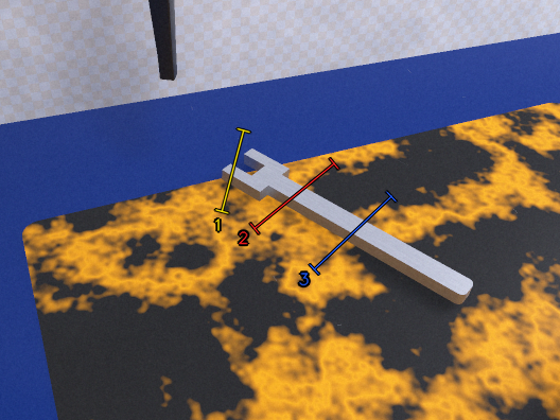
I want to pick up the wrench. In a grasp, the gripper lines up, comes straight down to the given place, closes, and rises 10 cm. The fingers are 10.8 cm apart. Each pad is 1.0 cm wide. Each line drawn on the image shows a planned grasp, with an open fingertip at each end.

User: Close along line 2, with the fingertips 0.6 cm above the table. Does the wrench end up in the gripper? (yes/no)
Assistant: yes
